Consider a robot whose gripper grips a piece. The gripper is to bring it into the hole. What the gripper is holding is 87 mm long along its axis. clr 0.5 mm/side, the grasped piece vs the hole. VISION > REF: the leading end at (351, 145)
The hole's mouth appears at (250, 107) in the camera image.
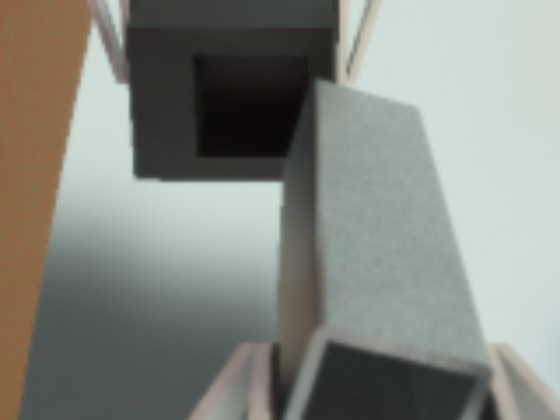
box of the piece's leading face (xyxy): [280, 77, 423, 210]
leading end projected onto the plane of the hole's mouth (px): (347, 109)
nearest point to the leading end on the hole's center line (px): (247, 142)
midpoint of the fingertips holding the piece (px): (375, 365)
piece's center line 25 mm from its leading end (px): (356, 200)
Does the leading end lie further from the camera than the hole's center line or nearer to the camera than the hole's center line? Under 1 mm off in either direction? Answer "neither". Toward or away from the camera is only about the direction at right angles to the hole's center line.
neither
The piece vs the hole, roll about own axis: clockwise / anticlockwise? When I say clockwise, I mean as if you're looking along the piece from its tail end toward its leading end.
clockwise
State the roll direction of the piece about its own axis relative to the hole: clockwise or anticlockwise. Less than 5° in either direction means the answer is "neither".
clockwise
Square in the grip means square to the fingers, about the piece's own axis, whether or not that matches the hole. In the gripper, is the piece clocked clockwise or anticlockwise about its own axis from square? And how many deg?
16° clockwise
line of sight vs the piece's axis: 20°
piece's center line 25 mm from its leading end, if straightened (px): (357, 216)
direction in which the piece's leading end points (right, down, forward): [-0.01, -0.39, 0.92]
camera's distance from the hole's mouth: 21.9 cm
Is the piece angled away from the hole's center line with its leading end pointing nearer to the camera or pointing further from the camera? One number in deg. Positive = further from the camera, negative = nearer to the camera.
+6
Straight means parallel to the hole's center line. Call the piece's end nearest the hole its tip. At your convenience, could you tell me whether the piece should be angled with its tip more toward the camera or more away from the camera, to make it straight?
Toward
